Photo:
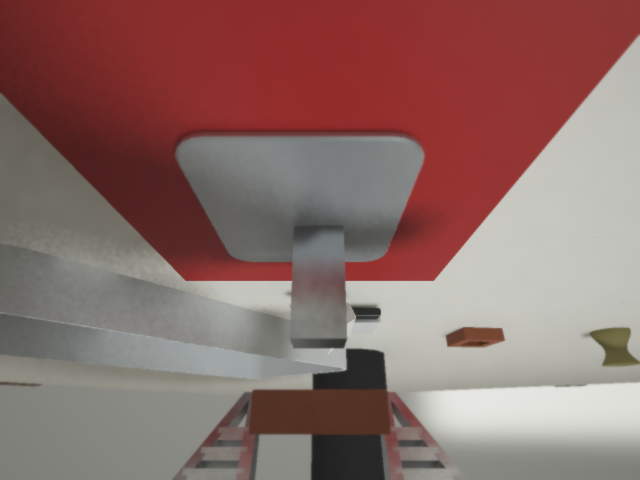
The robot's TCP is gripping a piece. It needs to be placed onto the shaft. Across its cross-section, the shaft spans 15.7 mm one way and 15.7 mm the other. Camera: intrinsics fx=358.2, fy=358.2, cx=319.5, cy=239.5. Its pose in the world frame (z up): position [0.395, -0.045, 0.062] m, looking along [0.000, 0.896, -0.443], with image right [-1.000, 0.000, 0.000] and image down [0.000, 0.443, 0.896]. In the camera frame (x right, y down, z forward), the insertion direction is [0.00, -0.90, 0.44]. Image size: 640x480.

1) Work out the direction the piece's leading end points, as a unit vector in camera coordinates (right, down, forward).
[0.00, -0.90, 0.44]
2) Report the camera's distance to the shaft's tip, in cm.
10.9 cm
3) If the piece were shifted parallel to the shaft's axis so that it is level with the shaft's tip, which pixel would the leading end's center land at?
x=319, y=344
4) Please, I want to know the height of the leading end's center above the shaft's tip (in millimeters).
13.3 mm
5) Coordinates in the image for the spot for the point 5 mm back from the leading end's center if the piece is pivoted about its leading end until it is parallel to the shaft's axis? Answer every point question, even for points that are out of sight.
x=319, y=413
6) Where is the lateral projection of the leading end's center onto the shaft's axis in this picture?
x=318, y=393
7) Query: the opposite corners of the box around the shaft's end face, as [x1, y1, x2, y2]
[289, 338, 347, 348]
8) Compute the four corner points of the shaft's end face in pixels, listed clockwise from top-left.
x=289, y=338, x=347, y=338, x=343, y=348, x=293, y=348
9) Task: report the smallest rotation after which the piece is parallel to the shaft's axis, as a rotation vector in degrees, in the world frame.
[0, 0, 0]
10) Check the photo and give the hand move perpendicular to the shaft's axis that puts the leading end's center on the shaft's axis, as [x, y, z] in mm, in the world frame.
[0.4, -0.3, 0.0]
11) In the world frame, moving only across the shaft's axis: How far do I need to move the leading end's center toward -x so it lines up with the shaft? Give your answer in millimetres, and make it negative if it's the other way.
-0.4
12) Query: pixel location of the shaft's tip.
x=318, y=343
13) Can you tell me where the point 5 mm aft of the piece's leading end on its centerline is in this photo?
x=320, y=413
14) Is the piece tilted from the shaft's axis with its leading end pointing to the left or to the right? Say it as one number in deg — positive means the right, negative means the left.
0
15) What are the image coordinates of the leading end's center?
x=319, y=393
